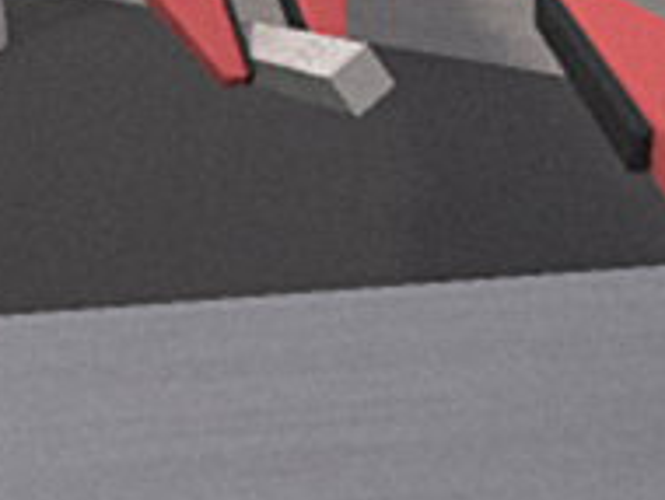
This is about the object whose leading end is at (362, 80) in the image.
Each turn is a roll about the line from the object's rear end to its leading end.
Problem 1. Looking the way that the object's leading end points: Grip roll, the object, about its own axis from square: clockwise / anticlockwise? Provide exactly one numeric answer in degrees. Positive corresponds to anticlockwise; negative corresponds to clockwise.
-32
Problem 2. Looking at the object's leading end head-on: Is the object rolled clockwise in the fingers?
No
